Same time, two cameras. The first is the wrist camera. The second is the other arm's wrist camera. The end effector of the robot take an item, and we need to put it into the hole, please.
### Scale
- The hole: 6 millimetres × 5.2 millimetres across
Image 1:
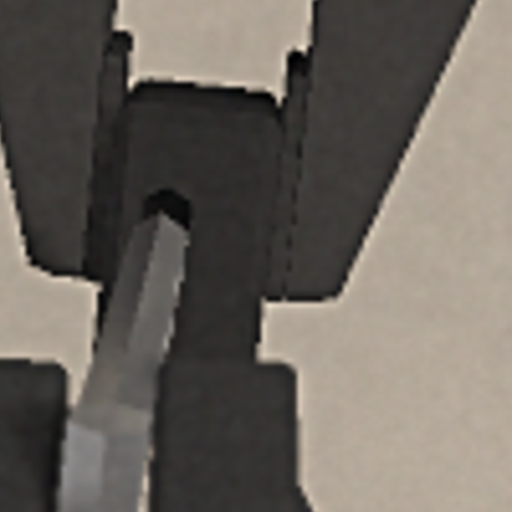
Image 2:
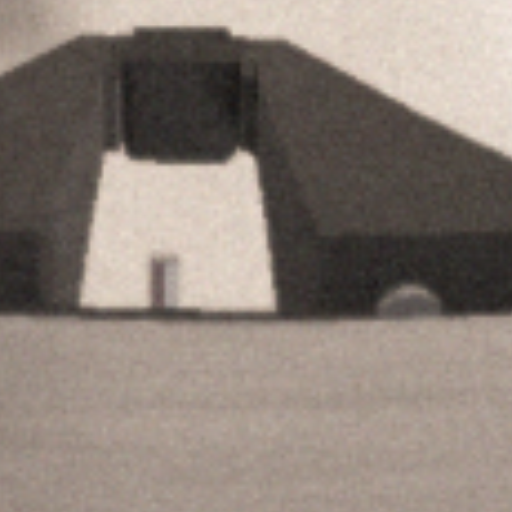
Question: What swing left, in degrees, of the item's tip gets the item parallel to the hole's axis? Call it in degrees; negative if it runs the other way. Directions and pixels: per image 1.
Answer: 0

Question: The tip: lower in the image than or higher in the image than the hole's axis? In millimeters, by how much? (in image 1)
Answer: Higher, 2 mm

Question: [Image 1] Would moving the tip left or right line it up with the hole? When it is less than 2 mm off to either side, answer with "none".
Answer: none

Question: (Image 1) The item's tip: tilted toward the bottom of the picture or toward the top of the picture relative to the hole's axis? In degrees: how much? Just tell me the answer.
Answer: 0 deg
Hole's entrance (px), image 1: [165, 215]
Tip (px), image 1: [159, 243]
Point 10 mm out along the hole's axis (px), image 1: [159, 240]
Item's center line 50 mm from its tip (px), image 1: [109, 446]
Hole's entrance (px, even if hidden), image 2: [164, 146]
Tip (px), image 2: [164, 255]
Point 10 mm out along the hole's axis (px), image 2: [163, 206]
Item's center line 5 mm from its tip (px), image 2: [164, 283]
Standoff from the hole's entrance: 18 mm
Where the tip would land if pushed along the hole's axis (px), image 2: [165, 150]
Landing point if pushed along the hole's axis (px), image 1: [170, 197]

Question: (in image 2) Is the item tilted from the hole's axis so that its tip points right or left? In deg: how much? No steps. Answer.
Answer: 0 deg
